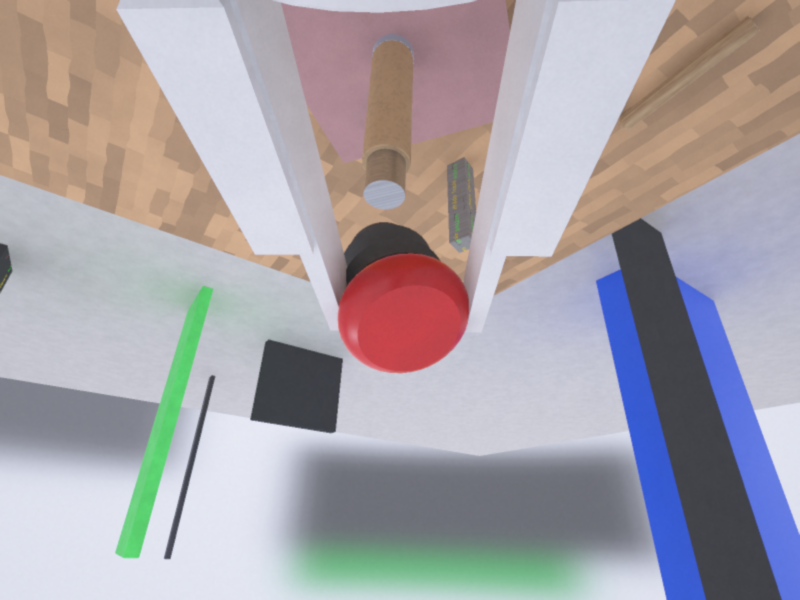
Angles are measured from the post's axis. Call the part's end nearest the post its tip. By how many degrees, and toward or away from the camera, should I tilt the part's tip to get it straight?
30 degrees, toward the camera.
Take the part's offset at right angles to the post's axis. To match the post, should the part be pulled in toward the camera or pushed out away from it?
Pulled in
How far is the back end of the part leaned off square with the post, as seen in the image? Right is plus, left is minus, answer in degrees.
10°
